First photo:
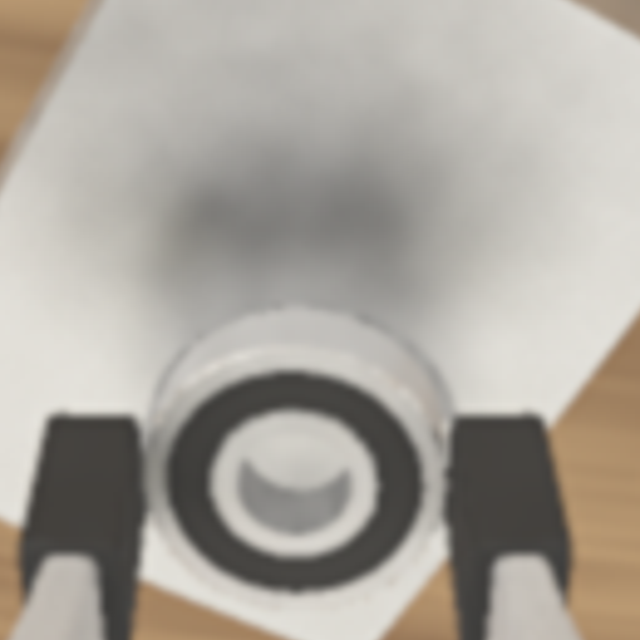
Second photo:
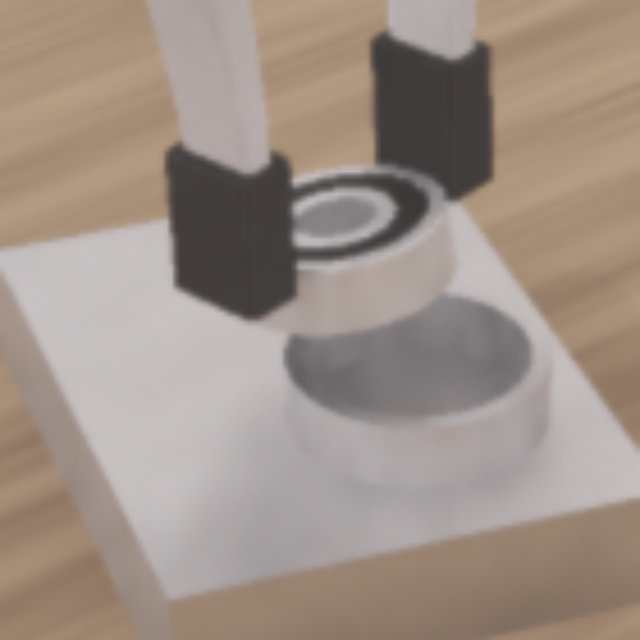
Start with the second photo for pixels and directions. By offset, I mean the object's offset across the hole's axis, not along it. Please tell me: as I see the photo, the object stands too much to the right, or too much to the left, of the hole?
Too much to the left
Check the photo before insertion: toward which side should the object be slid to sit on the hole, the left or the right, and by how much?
The right, 9.0 mm
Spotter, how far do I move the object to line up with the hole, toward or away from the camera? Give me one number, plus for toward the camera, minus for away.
+7.6 mm
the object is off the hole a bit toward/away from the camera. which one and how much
away, 7.6 mm
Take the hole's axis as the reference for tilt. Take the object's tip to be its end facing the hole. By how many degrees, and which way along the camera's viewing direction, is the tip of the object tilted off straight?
4.2° toward the camera
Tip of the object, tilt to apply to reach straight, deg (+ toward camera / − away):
-4.2°
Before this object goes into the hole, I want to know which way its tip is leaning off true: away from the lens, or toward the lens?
Toward the lens
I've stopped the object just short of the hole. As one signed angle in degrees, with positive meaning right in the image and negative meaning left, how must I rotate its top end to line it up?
8.9°
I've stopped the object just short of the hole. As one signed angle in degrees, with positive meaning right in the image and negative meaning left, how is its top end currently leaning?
-8.9°
